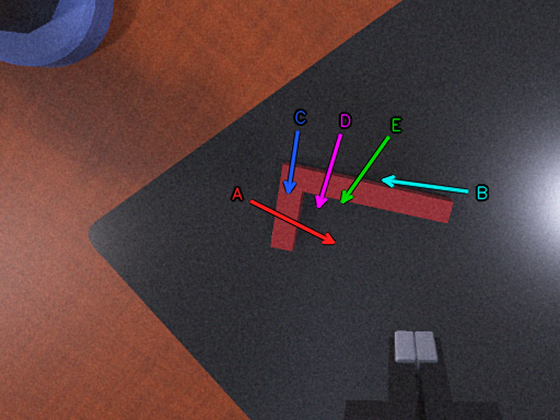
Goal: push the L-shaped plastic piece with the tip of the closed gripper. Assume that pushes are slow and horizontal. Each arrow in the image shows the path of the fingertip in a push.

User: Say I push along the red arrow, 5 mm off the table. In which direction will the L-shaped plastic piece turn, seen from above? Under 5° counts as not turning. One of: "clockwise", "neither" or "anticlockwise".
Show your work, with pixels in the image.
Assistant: The push goes from (251, 201) to (333, 242).
In the image, it goes mostly right.
The center of mass is at (345, 199).
The push's line passes below the center of mass.
Pushing right, below the center of mass, turns it counterclockwise.
Answer: anticlockwise
